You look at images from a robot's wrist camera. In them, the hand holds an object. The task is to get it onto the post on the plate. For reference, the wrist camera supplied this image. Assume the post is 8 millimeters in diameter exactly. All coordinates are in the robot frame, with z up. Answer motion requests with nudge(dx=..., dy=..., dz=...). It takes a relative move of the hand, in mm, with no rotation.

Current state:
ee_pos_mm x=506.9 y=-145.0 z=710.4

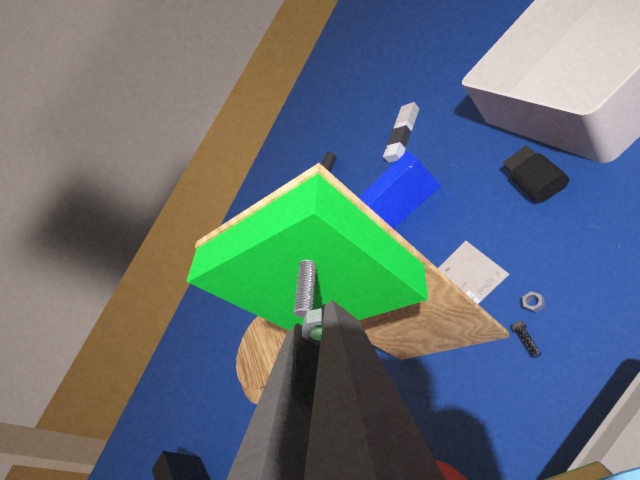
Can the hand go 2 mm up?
nudge(dx=0.0, dy=0.0, dz=2.0)
